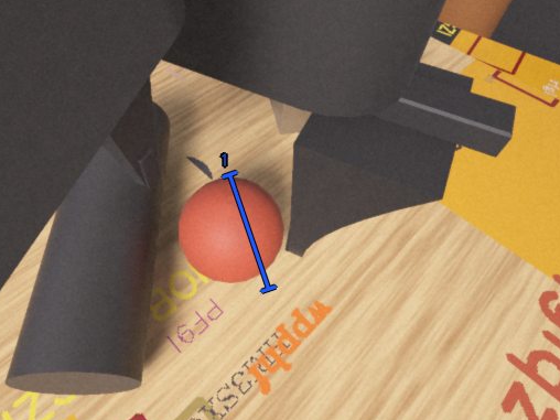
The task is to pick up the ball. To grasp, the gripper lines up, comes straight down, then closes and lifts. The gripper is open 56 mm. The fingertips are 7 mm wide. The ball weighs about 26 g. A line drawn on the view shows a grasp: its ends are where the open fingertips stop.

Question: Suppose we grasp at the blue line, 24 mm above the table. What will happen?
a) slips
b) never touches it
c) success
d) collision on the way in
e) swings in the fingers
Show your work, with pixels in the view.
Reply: Open fingertips: (229, 174) and (268, 289)
Way in: clear.
The fingers overlap it by 19 mm from their tips.
Width at the pads: 41 mm
Once gripped, the pads press on it about 15° from head-on.
Weight: about 26 g
Center of mass: (231, 229), 6 mm horizontally from the middle of where it's gripped
The pads can hold that.
Answer: c
